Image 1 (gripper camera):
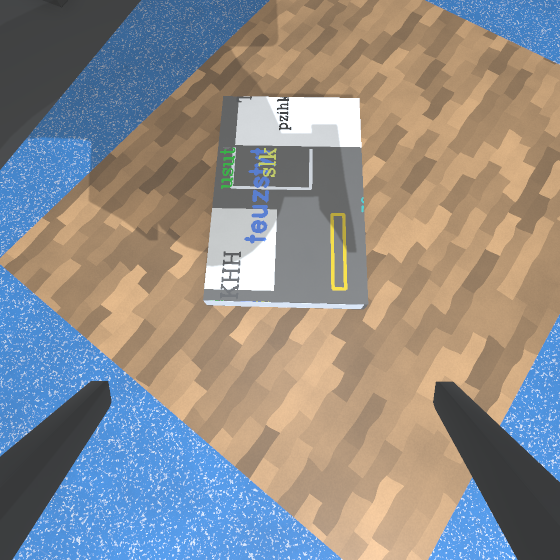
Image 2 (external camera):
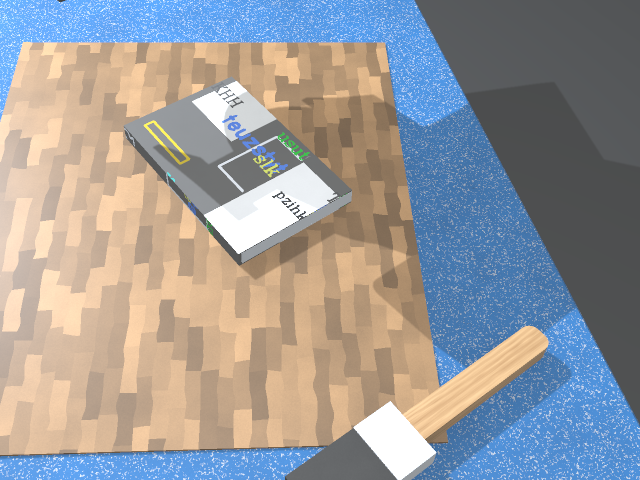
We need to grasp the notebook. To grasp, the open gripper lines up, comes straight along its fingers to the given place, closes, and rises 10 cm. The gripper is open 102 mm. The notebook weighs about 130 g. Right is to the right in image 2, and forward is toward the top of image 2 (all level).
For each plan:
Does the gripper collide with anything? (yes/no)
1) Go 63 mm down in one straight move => no
